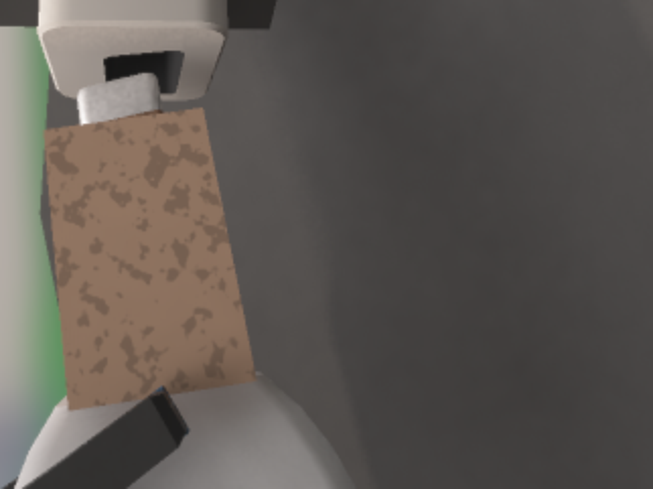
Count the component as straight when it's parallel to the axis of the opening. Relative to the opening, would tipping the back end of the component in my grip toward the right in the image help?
No
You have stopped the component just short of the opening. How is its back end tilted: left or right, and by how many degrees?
Right, 9°
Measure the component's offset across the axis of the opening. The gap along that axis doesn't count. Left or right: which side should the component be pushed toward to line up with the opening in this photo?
right
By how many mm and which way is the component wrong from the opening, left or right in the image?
5.1 mm left
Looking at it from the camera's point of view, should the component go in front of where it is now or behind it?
behind
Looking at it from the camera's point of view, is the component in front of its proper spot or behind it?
front
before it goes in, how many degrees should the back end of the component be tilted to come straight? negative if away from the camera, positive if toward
-2°
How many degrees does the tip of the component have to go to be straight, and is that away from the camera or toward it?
2°, toward the camera
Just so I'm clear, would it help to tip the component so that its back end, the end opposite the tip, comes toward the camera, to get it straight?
No
